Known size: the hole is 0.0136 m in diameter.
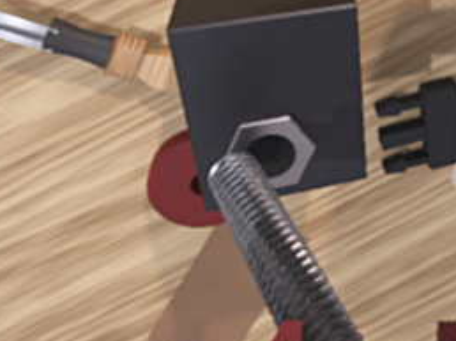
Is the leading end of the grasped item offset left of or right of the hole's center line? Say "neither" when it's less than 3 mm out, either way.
left
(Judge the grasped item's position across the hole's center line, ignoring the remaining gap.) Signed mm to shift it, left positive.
-9.4 mm
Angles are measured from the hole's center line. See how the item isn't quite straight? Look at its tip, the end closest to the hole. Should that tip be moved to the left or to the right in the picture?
Right
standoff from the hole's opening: 7.3 mm
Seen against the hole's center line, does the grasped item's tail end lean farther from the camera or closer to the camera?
farther
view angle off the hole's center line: 37°
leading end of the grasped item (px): (232, 171)
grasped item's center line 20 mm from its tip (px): (266, 235)
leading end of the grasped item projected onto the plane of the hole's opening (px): (231, 152)
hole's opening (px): (270, 156)
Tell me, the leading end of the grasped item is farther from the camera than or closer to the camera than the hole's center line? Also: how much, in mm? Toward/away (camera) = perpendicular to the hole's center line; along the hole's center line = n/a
2.9 mm closer
